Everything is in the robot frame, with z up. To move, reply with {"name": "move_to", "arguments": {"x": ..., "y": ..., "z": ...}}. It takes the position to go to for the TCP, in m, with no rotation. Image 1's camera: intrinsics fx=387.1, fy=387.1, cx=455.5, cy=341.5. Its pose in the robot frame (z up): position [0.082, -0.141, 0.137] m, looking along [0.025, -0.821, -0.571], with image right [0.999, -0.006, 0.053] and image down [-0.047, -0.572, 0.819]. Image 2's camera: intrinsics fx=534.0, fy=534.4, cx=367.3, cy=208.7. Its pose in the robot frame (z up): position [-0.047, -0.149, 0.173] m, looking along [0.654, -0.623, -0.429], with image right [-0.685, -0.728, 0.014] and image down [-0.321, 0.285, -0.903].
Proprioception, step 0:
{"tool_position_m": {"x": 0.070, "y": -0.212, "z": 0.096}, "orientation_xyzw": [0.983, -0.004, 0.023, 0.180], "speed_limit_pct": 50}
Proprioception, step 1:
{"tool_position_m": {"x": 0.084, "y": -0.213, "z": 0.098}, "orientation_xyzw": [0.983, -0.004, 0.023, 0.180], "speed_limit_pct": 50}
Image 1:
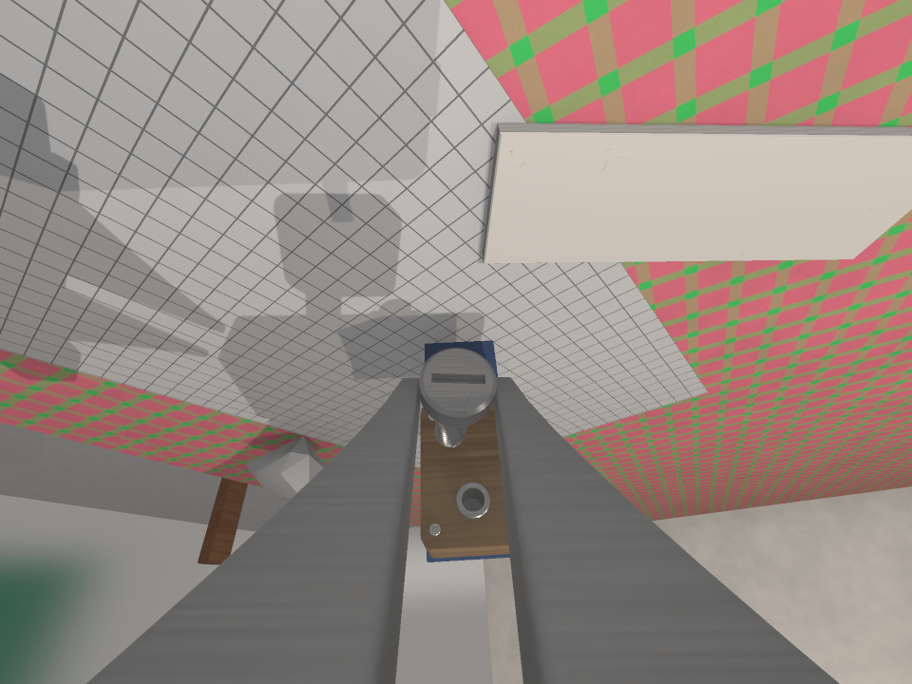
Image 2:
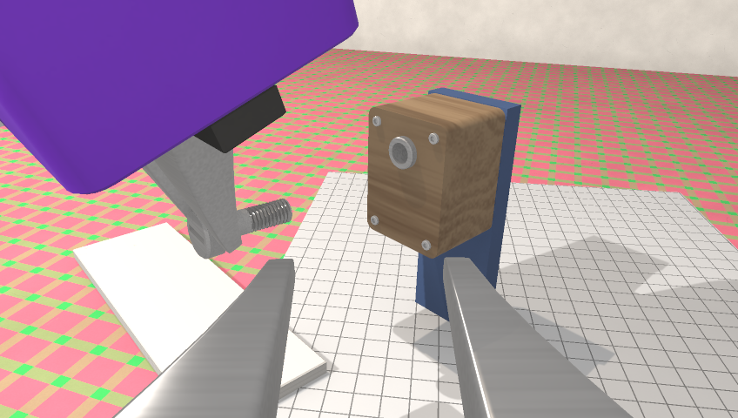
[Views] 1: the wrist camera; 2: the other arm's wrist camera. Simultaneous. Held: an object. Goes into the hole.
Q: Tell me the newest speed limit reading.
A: 50%
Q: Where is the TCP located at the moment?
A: {"x": 0.084, "y": -0.213, "z": 0.098}
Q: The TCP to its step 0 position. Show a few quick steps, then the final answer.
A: Now at {"x": 0.084, "y": -0.213, "z": 0.098}
Move by {"x": -0.014, "y": 0.001, "z": -0.002}
x: 0.084 - 0.014 = 0.070
y: -0.213 + 0.001 = -0.212
z: 0.098 - 0.002 = 0.096
Answer: {"name": "move_to", "arguments": {"x": 0.070, "y": -0.212, "z": 0.096}}
